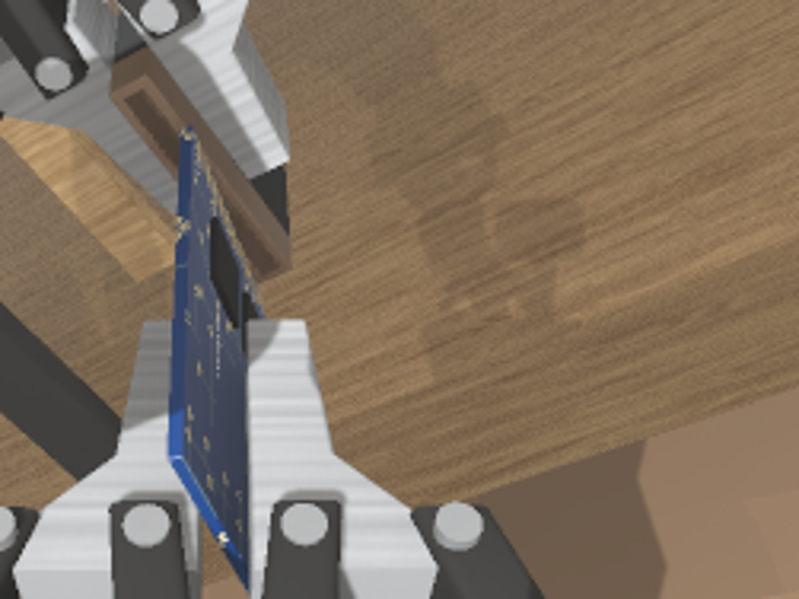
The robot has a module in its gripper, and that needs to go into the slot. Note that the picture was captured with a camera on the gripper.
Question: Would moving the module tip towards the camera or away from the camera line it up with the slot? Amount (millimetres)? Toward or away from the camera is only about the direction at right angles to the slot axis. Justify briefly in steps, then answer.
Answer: Tip at (226, 222), slot at (207, 191)
Gap along the axis ≈ 0.1 mm
Pushed straight in, it lands at (226, 222)
Its miss has a component of 30.8 px away from the camera
Scale that way ≈ 5.54 px/mm
Offset = 30.8 / 5.54 = 5.6 mm
Answer: Towards, 5.6 mm

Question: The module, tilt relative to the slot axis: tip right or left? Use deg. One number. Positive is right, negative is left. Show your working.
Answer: Tip at (226, 222)
50 mm back along its center line: (227, 524)
If it were straight, that would be at (227, 524)
The difference has a component of 0.0 px right
At about 9.15 px/mm, that's 0.0 / 9.15 = 0.0 mm
Its rear end leans asin(0.0 / 50) = 0° that way
Answer: 0

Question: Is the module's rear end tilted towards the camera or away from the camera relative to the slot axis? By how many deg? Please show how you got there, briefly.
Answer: Tip at (226, 222)
50 mm back along its center line: (227, 524)
If it were straight, that would be at (227, 524)
The difference has a component of 0.0 px away from the camera
At about 5.01 px/mm, that's 0.0 / 5.01 = 0.0 mm
Its rear end leans asin(0.0 / 50) = 0° that way
Answer: 0 deg

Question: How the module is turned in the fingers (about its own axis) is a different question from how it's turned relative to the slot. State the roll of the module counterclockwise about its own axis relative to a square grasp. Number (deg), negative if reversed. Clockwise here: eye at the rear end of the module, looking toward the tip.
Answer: 17

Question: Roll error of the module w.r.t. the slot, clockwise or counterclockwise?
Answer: Clockwise

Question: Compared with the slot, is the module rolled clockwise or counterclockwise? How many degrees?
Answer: Clockwise, 14 deg

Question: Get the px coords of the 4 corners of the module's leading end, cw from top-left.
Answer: (180, 127), (192, 124), (264, 303), (254, 305)

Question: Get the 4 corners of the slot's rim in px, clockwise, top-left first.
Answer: (123, 100), (143, 89), (280, 268), (262, 276)

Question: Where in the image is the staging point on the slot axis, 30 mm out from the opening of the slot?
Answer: (205, 353)

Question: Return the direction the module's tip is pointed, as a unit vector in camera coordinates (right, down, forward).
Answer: [-0.01, -0.74, 0.67]

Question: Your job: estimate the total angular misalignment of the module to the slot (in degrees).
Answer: 0 deg
